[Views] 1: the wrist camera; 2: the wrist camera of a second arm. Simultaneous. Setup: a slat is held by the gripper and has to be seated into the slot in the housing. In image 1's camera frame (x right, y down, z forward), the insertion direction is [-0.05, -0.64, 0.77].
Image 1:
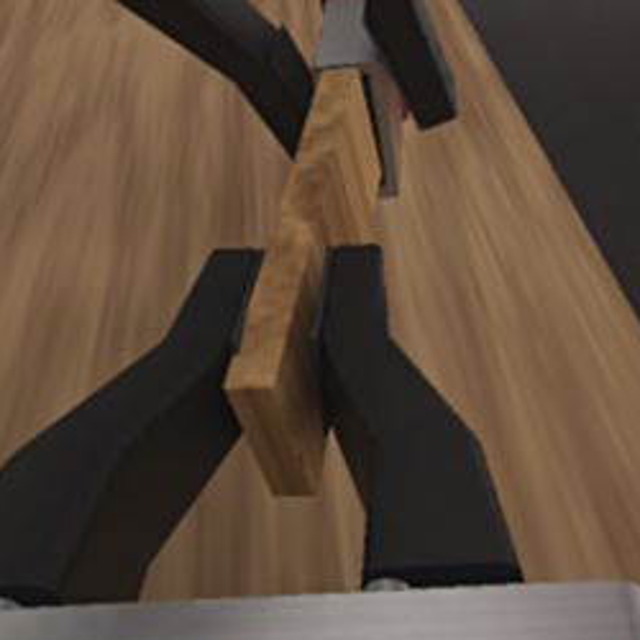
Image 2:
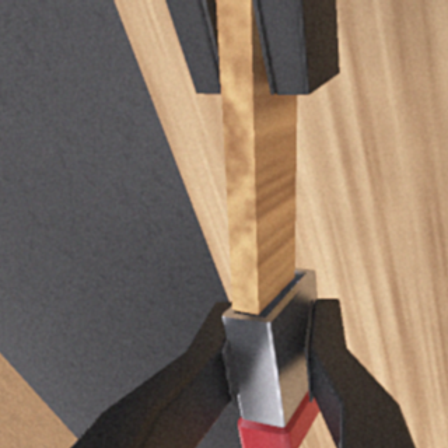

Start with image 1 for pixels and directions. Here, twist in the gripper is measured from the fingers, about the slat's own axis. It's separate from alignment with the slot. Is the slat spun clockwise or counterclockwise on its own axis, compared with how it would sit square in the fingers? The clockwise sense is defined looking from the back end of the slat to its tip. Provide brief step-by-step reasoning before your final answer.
Across its tip, its midline runs from [336, 123] to [369, 121]
Square in the fingers, that would run from [336, 122] to [370, 123]
So it's rolled about 7° counterclockwise
=> counterclockwise
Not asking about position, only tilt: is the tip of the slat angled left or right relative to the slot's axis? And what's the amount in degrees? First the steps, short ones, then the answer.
Tip at [353, 122]
50 mm back along its center line: [311, 289]
If it were straight, that would be at [334, 273]
The difference has a component of 21.2 px left
At about 6.19 px/mm, that's 21.2 / 6.19 = 3.4 mm
Its back end leans asin(3.4 / 50) = 4° that way, so its tip points right
=> right, 4 degrees
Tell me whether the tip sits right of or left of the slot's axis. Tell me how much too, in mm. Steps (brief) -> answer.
Tip at [353, 122], slot at [357, 135]
Gap along the axis ≈ 1.7 mm
Pushed straight in, it lands at [353, 118]
Its miss has a component of 5.6 px left
Scale that way ≈ 4.93 px/mm
Offset = 5.6 / 4.93 = 1.1 mm
=> left, 1.1 mm
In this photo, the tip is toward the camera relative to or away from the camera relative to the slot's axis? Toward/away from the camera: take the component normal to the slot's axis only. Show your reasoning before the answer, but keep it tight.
Image 1: tip at [353, 122], slot at [357, 135]
Image 2: tip at [266, 292], slot at [272, 291]
Let g be the gap along the axis, d the offset away from image 1's camera, and s the offset to the right in image 1
s ≈ -1.1 mm
In image 1 it looks -2.4 mm out along the axis: 0.5 g + 0.87 d = -2.4
In image 2 it looks -0.1 mm out along the axis: 0.89 g + 0.32 d + 0.31 s = -0.1
Solving: g = 1.6 mm, d = -3.7 mm
=> toward
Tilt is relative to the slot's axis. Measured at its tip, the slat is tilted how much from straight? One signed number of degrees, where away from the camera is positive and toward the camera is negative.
-5°
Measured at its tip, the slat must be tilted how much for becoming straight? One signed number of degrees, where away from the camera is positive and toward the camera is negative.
+5°
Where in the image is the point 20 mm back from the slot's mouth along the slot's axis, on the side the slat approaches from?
[351, 188]
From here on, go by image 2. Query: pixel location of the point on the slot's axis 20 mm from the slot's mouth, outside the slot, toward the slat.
[263, 221]
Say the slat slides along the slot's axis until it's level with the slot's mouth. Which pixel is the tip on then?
[266, 297]
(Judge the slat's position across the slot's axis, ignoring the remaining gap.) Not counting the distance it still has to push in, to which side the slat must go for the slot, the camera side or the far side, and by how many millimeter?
To the far side, 3.5 mm.
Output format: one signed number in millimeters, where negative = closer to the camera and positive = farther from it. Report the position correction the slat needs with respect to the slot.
3.5
